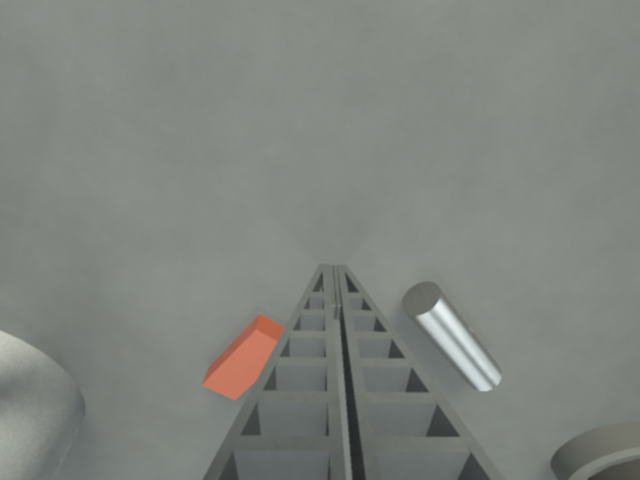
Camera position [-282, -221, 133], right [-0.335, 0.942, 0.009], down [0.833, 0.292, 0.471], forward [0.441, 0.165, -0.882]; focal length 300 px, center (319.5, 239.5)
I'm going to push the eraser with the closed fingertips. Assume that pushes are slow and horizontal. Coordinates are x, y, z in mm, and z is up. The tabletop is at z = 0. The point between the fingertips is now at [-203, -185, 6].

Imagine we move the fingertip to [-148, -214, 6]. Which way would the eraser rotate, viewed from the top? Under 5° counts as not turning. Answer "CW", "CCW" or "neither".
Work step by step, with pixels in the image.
The push goes from [332, 270] to [251, 332].
In the image, it goes mostly left.
The center of mass is at [246, 358].
The push's line passes above the center of mass.
Pushing left, above the center of mass, turns it counterclockwise.
Answer: CCW

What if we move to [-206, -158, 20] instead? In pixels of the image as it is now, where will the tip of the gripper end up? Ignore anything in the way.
[388, 297]

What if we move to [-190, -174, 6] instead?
[343, 297]
